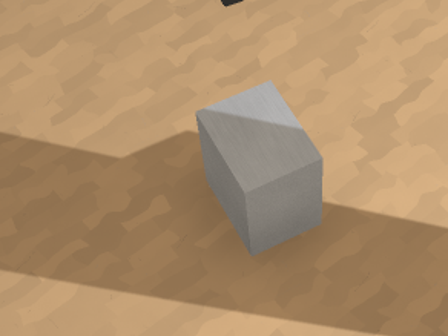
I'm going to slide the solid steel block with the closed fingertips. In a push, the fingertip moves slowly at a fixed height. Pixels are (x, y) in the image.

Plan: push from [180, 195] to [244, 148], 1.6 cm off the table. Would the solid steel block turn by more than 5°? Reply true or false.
true
